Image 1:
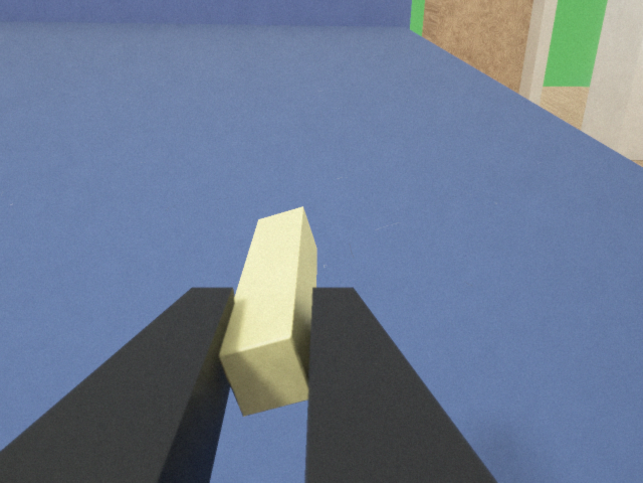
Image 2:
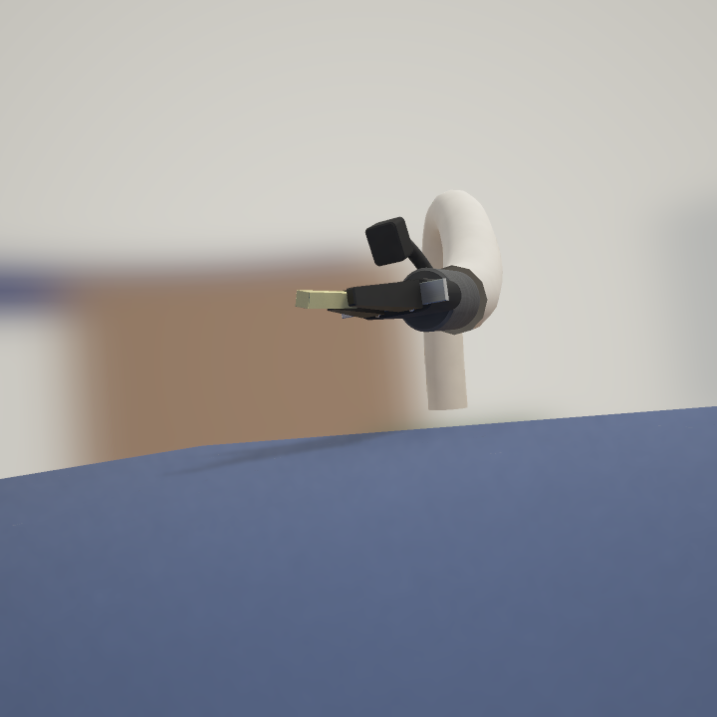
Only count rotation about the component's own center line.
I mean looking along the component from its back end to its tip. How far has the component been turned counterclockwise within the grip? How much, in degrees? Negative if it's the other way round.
16.9
